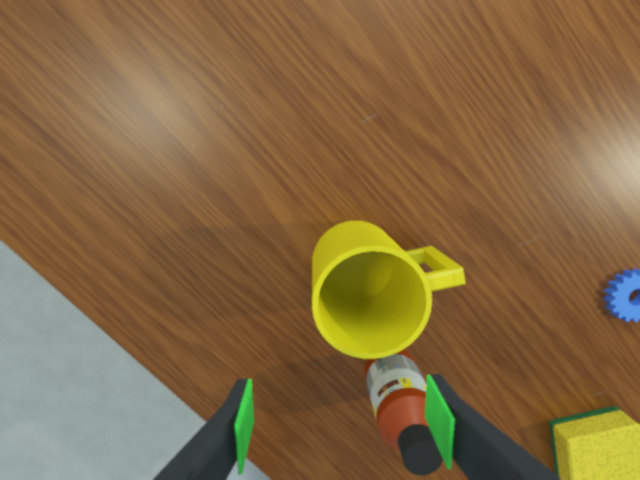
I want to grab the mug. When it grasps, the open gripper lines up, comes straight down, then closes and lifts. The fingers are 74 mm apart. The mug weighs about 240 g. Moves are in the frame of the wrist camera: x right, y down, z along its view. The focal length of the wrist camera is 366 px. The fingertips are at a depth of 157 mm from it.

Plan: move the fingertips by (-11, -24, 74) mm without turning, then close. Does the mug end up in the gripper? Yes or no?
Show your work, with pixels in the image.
Open fingertips: (256, 310) and (374, 308)
Their height above the table: 108 mm
Way in: clear.
Between the pads: nothing. They close 7 mm short of it.
Answer: No

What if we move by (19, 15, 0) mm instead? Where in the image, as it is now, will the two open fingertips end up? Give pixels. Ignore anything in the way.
(296, 435) and (468, 431)

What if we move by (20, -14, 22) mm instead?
(303, 351) and (454, 347)

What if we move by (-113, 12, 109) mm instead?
(123, 350) and (226, 348)

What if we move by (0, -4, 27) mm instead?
(262, 369) and (410, 366)

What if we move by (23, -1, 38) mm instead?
(308, 366) and (447, 363)

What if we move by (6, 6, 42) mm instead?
(278, 377) and (414, 374)

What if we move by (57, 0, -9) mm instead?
(391, 409) and (572, 405)

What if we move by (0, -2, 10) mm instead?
(256, 385) and (419, 381)
